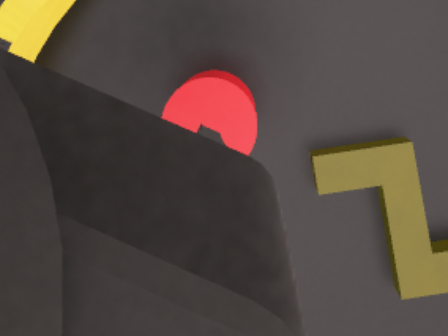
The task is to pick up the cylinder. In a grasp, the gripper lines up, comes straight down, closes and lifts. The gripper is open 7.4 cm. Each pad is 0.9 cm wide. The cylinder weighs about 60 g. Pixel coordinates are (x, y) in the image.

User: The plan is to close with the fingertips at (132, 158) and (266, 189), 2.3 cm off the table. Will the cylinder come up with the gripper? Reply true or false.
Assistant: false
